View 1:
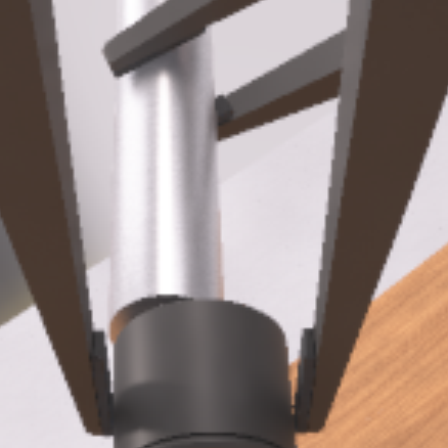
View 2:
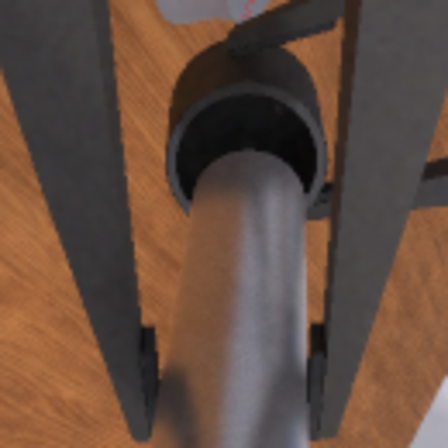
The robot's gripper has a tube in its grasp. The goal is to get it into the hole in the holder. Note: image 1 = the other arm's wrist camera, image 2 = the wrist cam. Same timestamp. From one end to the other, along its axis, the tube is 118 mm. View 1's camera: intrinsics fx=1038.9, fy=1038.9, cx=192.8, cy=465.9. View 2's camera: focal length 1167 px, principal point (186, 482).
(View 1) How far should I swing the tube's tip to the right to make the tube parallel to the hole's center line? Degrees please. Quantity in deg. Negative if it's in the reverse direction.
1
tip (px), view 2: (248, 204)
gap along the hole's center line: 0.0048 m
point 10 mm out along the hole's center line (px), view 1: (198, 303)
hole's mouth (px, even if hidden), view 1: (200, 349)
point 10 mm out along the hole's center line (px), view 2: (247, 186)
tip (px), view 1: (167, 332)
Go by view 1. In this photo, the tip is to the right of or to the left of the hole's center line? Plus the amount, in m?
left, 0.0057 m
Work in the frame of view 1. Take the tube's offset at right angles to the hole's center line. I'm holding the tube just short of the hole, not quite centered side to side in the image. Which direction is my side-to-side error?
Leftward.
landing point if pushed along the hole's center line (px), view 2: (247, 194)
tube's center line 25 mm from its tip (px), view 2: (243, 267)
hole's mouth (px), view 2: (246, 164)
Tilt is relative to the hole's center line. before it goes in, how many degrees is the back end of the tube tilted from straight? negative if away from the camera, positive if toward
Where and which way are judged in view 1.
-3°
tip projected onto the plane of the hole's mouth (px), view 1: (167, 355)
